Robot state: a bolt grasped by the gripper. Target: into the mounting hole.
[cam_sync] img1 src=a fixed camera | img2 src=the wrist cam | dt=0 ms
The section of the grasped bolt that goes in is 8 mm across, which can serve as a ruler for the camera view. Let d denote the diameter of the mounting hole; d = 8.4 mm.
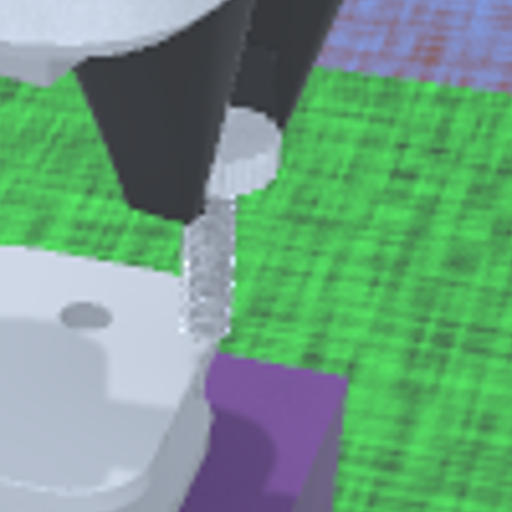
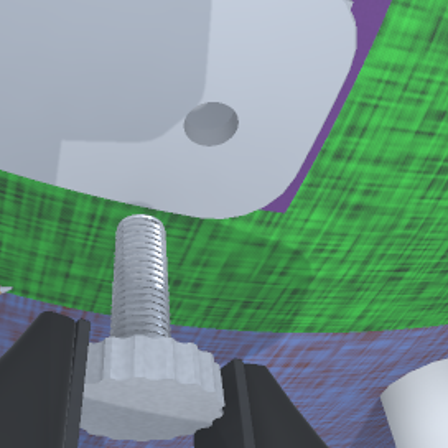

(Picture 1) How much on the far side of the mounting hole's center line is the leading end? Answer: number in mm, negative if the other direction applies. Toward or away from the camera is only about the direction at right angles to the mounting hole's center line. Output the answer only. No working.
-10
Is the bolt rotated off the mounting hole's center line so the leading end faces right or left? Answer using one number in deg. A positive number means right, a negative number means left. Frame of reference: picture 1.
2
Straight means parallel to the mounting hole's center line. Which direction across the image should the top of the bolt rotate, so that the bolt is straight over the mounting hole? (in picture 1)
Right
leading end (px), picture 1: (204, 328)
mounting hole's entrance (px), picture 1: (85, 316)
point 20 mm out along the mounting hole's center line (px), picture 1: (92, 207)
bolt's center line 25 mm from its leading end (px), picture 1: (211, 185)
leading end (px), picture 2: (140, 230)
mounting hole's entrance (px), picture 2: (211, 124)
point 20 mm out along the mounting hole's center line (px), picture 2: (226, 215)
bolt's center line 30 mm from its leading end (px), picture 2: (140, 387)
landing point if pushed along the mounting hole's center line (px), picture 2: (141, 207)
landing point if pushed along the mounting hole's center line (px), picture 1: (202, 358)
